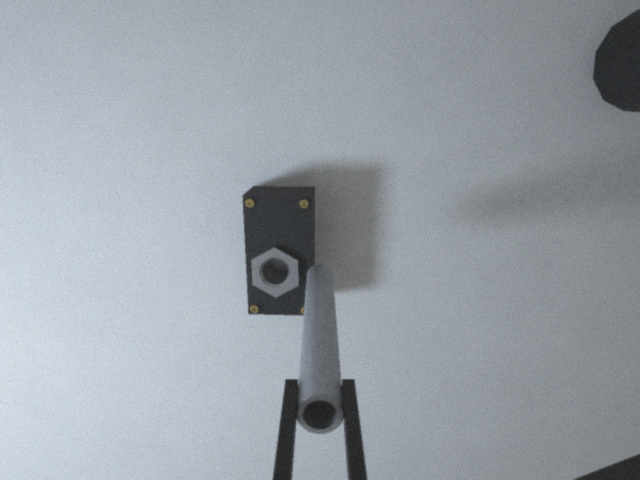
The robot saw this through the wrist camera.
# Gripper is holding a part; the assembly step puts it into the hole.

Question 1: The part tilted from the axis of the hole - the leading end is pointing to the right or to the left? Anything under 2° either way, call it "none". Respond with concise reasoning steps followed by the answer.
Leading end at [320, 276]
50 mm back along its center line: [320, 308]
If it were straight, that would be at [315, 309]
The difference has a component of 4.1 px to the right
At about 1.79 px/mm, that's 4.1 / 1.79 = 2.3 mm
Its back end leans asin(2.3 / 50) = 3° that way, so its leading end points to the left
So: Left

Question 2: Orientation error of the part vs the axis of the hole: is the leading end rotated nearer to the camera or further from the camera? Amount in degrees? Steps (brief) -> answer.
If it were straight, the part would be seen about 22° from end-on
It's seen about 21° from end-on
Its back end leans 22 - 21 = 1° nearer to the camera, so its leading end points further from the camera
So: 1° further

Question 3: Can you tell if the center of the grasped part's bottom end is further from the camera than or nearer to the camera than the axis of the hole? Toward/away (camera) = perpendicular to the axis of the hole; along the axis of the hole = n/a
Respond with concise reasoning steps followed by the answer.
Leading end at [320, 276], hole at [275, 272]
Gap along the axis ≈ 32.5 mm
Pushed straight in, it lands at [322, 259]
Its miss has a component of 25.1 px nearer to the camera
Scale that way ≈ 1.25 px/mm
Offset = 25.1 / 1.25 = 20.1 mm
So: Nearer

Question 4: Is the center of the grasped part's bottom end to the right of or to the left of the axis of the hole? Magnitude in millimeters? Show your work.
Leading end at [320, 276], hole at [275, 272]
Gap along the axis ≈ 32.5 mm
Pushed straight in, it lands at [322, 259]
Its miss has a component of 41.9 px to the right
Scale that way ≈ 1.34 px/mm
Offset = 41.9 / 1.34 = 31.3 mm
So: 31.3 mm right

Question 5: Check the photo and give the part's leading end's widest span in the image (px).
26

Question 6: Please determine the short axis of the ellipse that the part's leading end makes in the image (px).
24

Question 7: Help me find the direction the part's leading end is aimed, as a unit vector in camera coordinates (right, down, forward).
[0.00, -0.29, 0.96]

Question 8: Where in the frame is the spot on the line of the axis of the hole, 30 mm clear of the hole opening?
[268, 288]

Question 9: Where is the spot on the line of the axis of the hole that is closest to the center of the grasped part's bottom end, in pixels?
[267, 290]
